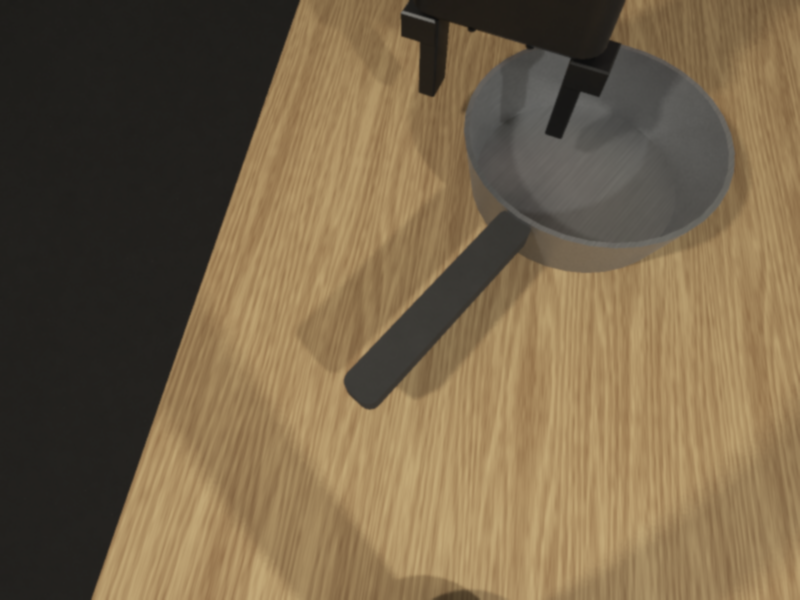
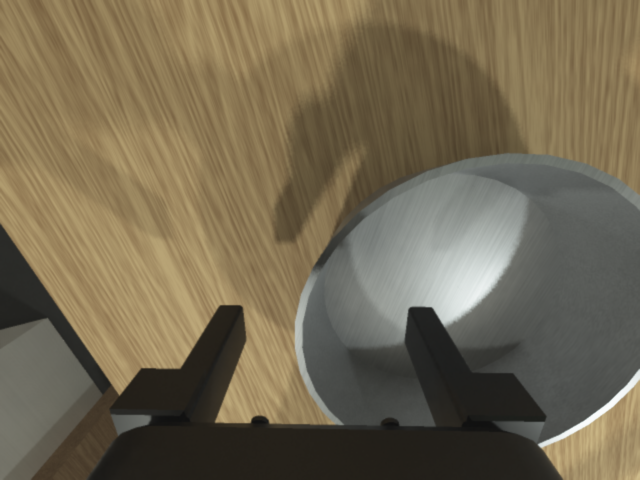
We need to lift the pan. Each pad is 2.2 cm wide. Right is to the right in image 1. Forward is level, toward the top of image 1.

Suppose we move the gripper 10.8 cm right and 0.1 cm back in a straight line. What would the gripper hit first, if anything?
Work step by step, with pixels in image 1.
Path of the gripper's tip: (493, 105) to (652, 104)
Height above the table: 4.3 cm to 4.3 cm
After 3.0 cm, a finger hits the pan at (480, 82).
Answer: The pan
